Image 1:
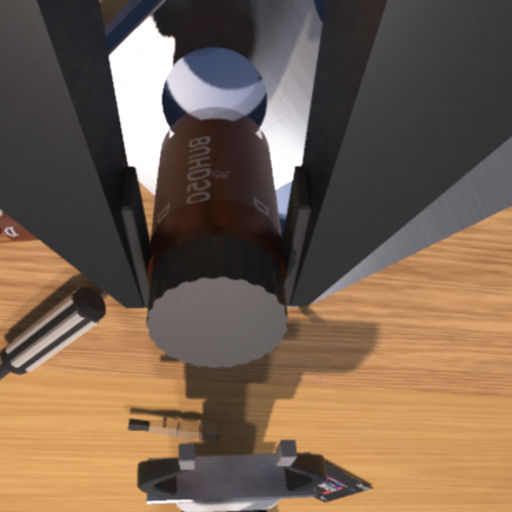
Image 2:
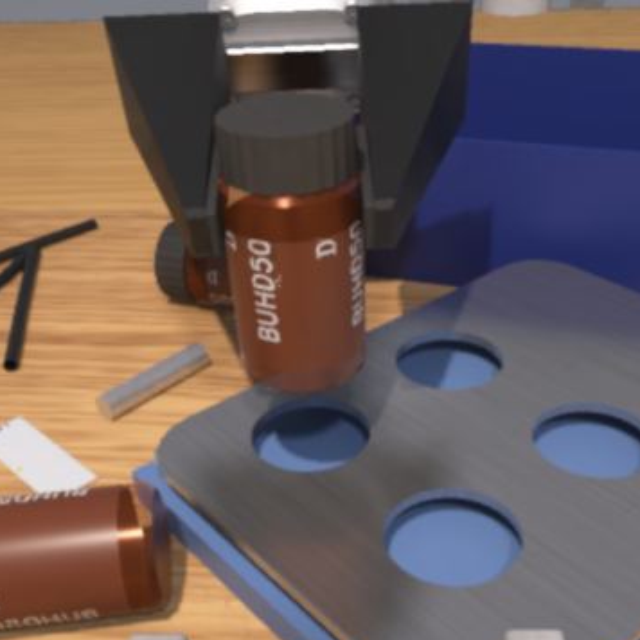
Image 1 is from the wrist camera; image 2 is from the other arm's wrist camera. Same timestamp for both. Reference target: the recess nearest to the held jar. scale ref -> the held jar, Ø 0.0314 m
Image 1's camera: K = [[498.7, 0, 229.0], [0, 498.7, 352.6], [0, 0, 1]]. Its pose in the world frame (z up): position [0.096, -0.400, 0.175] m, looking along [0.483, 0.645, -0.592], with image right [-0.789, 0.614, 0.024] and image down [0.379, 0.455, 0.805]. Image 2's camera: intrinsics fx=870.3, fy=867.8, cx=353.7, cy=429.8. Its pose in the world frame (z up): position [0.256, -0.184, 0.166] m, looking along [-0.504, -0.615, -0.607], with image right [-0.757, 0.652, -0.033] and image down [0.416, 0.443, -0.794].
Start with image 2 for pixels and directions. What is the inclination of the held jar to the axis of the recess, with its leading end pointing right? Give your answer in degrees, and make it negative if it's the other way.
0
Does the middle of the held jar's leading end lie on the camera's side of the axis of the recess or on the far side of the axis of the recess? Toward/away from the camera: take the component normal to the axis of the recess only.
camera's side
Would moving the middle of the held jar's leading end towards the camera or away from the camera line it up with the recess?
away
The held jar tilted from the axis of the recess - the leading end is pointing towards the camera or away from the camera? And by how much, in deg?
0°
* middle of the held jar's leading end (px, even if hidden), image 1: (215, 157)
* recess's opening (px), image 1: (214, 104)
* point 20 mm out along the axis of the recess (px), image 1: (214, 140)
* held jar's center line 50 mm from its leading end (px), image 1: (217, 284)
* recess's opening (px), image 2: (310, 432)
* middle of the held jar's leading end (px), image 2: (304, 362)
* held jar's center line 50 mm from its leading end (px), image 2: (289, 171)
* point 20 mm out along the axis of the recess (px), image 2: (305, 371)
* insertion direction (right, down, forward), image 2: [0.03, 0.79, 0.61]
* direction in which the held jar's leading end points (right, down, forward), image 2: [0.03, 0.79, 0.61]
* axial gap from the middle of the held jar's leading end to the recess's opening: 2.45 cm
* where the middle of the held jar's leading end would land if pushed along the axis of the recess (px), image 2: (310, 438)
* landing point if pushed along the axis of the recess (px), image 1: (214, 113)
